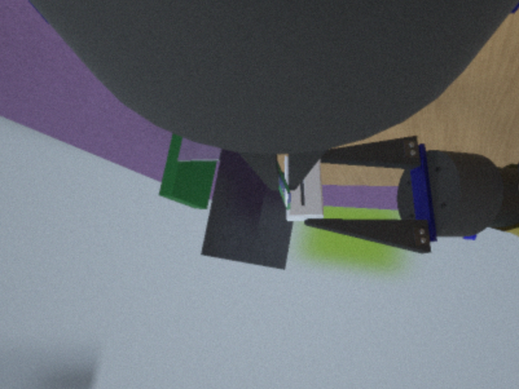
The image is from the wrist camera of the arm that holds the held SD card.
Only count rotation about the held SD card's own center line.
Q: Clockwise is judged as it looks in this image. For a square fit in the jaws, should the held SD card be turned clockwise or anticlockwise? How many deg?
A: Clockwise, 20.3°
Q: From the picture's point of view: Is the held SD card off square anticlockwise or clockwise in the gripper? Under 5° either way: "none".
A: Anticlockwise
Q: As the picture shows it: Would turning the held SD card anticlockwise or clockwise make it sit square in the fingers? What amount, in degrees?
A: Clockwise, 20.3°
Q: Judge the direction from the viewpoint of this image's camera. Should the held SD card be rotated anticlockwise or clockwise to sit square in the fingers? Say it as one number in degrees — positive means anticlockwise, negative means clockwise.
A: -20.3
